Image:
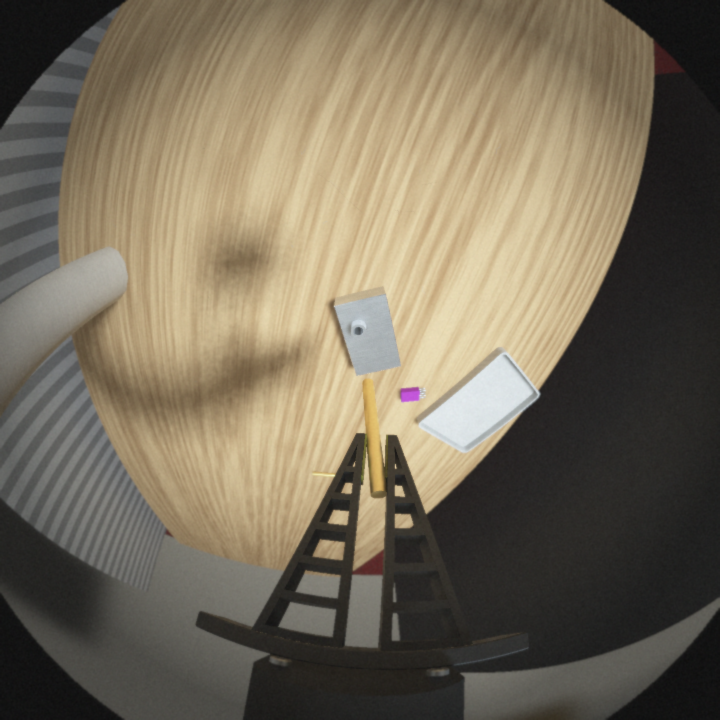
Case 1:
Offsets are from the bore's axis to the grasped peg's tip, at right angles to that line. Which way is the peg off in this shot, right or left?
It's off to the right.
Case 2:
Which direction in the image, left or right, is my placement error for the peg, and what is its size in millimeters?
Right, 4.1 mm
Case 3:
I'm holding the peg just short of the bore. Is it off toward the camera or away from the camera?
It's off toward the camera.
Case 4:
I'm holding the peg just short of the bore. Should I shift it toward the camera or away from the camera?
I should shift it away from the camera.
